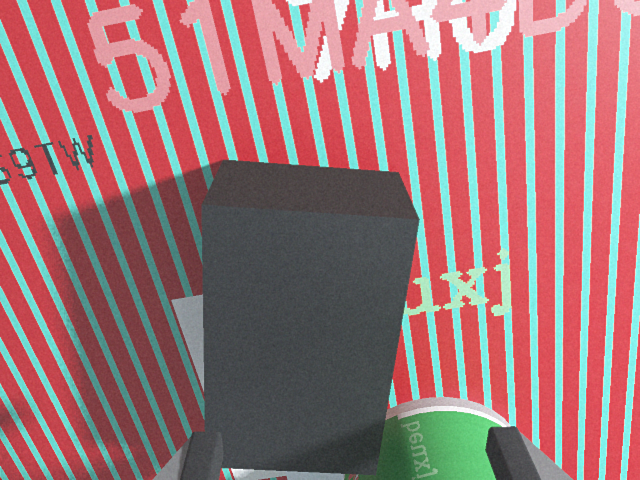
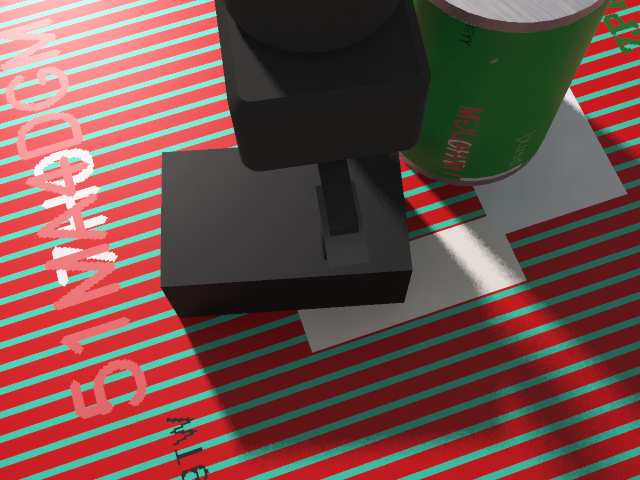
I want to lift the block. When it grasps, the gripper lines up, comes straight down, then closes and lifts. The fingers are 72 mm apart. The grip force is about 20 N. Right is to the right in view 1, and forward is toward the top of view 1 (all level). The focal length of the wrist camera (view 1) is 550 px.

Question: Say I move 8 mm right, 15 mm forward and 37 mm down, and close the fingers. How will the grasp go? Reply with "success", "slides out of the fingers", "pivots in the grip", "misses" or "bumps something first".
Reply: bumps something first

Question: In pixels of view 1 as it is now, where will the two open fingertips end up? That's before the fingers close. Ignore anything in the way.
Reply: (260, 320) and (484, 317)

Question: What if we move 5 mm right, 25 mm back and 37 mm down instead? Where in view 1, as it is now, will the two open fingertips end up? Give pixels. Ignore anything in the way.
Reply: (258, 416) and (462, 412)

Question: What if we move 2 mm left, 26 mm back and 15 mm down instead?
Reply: (230, 467) and (456, 463)

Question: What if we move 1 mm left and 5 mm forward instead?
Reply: (216, 428) and (483, 423)

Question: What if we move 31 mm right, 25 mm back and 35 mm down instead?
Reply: (332, 417) and (536, 414)

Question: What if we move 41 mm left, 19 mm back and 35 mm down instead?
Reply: (120, 406) and (330, 403)
